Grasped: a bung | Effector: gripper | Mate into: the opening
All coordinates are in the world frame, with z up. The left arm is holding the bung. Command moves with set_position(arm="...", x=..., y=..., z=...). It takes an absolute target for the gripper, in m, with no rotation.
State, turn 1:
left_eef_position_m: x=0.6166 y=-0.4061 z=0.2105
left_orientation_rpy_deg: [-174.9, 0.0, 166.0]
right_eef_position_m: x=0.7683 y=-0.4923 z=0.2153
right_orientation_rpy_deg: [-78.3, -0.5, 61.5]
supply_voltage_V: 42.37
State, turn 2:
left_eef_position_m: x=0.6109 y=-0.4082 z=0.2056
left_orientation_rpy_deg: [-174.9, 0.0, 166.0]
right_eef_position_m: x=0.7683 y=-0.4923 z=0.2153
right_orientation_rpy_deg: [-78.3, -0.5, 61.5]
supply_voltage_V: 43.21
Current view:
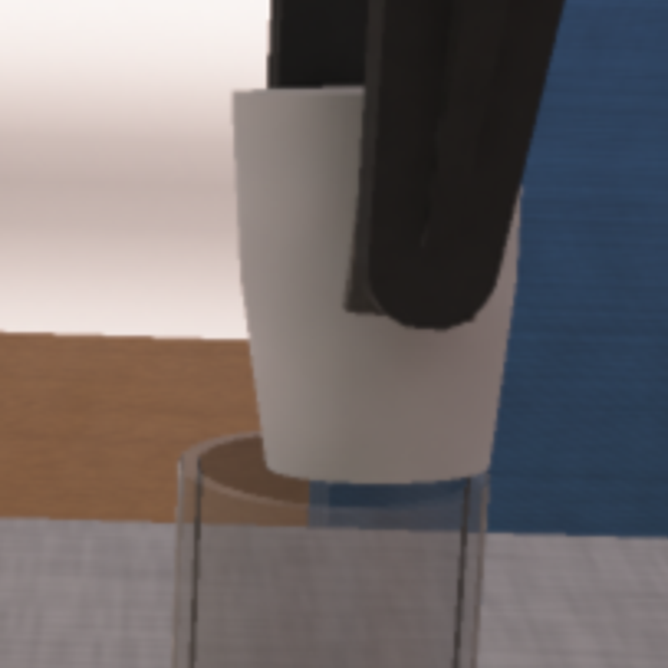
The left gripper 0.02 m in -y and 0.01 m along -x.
set_position(arm="left", x=0.6009, y=-0.4282, z=0.2056)
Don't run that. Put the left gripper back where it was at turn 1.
set_position(arm="left", x=0.6166, y=-0.4061, z=0.2105)
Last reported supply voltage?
43.21 V
